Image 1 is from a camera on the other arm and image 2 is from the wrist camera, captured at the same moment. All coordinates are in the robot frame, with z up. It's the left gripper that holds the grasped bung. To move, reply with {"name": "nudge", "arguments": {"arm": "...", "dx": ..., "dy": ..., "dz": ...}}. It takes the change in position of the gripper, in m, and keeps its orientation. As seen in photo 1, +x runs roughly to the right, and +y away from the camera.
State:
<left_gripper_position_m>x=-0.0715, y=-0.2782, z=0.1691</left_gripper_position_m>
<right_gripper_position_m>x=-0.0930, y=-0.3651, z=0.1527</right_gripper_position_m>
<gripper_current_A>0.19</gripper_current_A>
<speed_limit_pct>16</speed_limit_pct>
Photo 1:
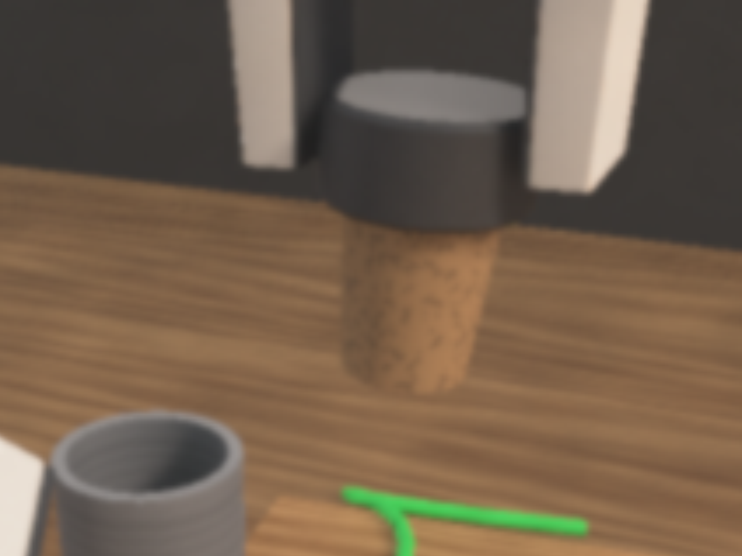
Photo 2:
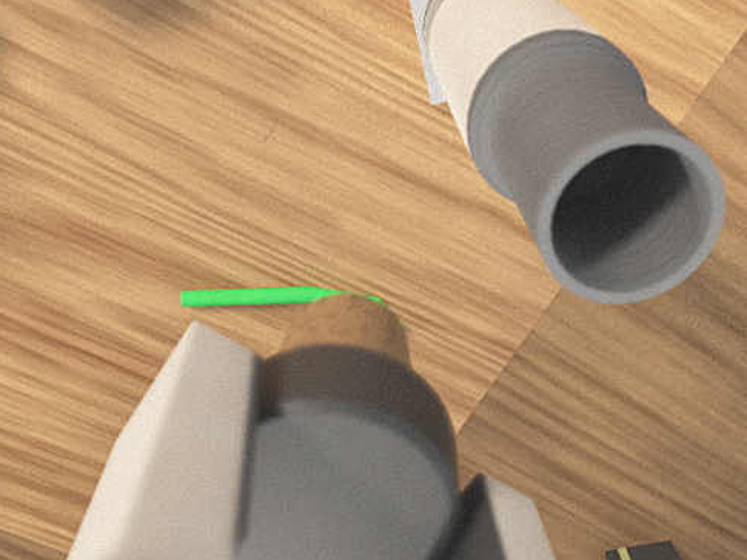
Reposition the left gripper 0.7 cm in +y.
{"name": "nudge", "arguments": {"arm": "left", "dx": 0.0000, "dy": 0.0070, "dz": 0.0000}}
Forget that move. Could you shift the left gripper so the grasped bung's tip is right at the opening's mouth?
{"name": "nudge", "arguments": {"arm": "left", "dx": -0.0330, "dy": -0.0247, "dz": -0.0008}}
